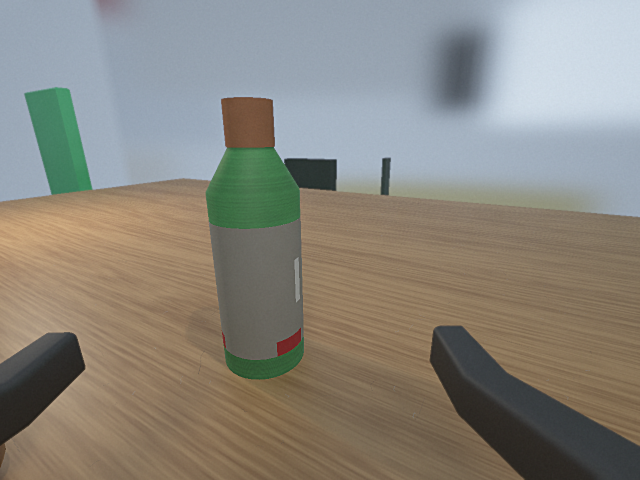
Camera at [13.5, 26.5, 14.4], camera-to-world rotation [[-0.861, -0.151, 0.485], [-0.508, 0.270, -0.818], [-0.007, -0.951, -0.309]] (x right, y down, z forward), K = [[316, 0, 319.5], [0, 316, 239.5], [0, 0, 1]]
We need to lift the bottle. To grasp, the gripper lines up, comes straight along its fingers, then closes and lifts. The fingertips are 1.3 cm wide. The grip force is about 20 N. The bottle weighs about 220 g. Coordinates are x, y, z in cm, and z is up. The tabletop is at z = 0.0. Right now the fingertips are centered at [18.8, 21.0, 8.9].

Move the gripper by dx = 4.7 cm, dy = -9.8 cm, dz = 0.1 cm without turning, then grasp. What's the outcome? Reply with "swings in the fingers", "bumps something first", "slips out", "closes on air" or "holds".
bumps something first

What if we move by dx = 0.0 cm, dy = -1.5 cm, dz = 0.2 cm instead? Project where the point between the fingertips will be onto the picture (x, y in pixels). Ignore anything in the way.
[288, 318]

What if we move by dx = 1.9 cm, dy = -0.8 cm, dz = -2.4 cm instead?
[236, 376]

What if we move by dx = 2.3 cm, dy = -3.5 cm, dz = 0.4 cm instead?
[270, 273]

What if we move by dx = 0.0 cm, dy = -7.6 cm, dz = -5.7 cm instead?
[360, 361]
